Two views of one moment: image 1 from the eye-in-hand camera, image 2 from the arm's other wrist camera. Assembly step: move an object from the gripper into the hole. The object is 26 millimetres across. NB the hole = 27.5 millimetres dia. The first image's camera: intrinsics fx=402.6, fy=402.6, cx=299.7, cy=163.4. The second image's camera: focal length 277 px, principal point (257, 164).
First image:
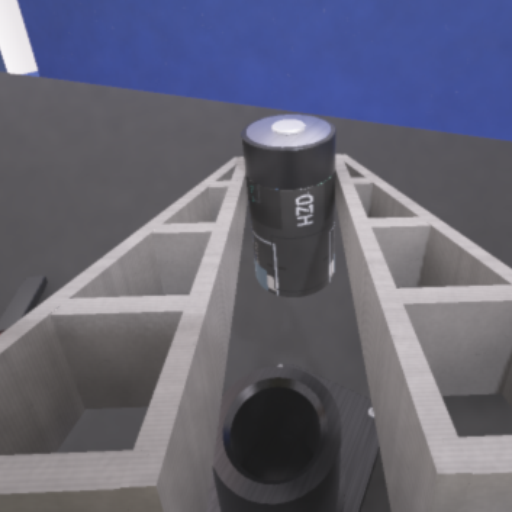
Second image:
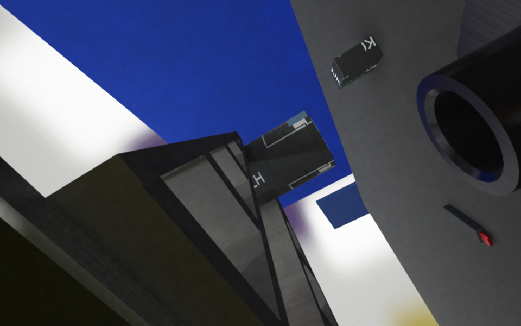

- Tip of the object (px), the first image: (295, 269)
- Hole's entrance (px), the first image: (275, 424)
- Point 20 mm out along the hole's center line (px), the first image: (272, 380)
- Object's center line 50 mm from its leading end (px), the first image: (288, 129)
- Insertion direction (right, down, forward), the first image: [0.02, 0.90, 0.43]
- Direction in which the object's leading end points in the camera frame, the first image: [0.03, 0.89, 0.45]
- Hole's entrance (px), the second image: (458, 135)
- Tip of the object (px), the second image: (320, 137)
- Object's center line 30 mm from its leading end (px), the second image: (257, 173)
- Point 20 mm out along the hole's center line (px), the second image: (394, 166)
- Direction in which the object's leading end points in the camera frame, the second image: [0.85, -0.49, -0.17]
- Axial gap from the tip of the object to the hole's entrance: 0.034 m
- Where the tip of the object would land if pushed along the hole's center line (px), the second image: (400, 94)
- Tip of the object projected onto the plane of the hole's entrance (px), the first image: (297, 342)
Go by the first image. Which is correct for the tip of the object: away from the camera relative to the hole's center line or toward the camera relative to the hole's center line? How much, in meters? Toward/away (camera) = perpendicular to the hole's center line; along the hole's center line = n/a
Away, 0.029 m
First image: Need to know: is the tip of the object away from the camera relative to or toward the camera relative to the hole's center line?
Away
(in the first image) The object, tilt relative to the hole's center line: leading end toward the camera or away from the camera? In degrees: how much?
Away, 1°
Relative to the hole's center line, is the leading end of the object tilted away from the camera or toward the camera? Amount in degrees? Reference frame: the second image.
Away, 1°
